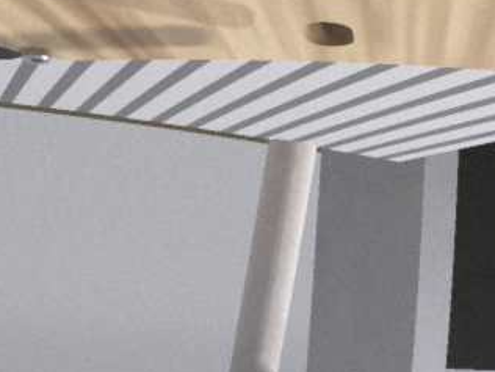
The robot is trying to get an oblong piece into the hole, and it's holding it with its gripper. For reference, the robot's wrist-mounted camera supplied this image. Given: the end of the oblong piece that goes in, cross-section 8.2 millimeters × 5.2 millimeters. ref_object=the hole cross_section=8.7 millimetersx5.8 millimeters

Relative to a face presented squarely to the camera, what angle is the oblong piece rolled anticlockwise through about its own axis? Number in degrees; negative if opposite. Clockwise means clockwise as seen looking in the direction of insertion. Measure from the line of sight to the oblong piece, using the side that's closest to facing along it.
-8.8
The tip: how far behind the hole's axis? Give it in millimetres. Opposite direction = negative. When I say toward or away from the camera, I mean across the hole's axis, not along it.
+1.9
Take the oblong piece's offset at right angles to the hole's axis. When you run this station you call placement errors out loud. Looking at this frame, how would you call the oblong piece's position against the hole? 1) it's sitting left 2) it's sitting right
1
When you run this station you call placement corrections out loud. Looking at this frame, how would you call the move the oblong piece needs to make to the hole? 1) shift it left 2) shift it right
2
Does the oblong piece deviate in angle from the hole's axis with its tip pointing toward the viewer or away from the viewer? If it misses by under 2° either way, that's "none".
Toward
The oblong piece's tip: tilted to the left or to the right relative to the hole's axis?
Right
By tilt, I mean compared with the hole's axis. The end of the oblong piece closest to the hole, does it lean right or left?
It leans right.
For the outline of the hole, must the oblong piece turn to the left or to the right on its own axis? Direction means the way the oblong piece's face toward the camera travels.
Left
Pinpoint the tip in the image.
[292, 144]
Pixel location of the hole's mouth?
[328, 34]
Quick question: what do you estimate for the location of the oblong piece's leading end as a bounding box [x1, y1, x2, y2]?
[268, 139, 316, 149]
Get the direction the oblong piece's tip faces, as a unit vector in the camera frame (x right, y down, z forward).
[0.17, -0.98, -0.12]
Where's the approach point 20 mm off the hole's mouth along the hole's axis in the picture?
[319, 202]
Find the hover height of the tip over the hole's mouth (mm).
13.1 mm
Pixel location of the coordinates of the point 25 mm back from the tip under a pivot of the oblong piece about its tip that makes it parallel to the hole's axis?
[277, 360]
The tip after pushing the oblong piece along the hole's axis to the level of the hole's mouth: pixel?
[298, 38]
